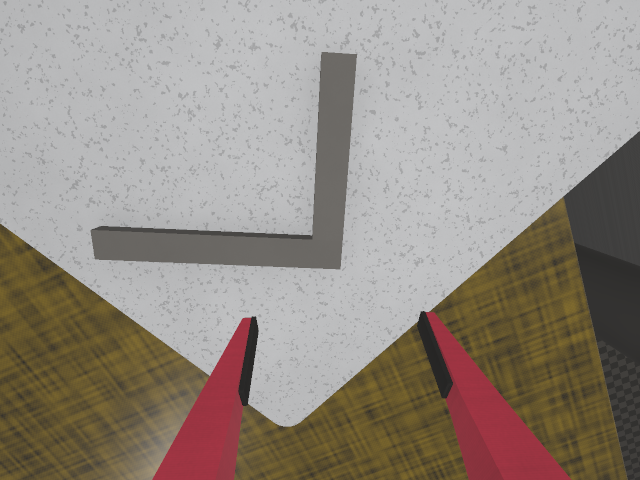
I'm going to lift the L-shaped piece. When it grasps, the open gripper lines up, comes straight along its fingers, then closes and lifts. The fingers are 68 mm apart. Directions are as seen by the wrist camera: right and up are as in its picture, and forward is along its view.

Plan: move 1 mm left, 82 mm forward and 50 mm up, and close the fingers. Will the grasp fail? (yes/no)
no

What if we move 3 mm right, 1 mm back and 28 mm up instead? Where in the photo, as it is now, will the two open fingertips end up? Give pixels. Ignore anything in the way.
(263, 255) and (425, 251)

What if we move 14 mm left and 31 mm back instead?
(195, 348) and (404, 341)

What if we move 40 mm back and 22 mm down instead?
(230, 432) and (460, 424)

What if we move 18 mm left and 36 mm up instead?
(213, 236) and (374, 232)
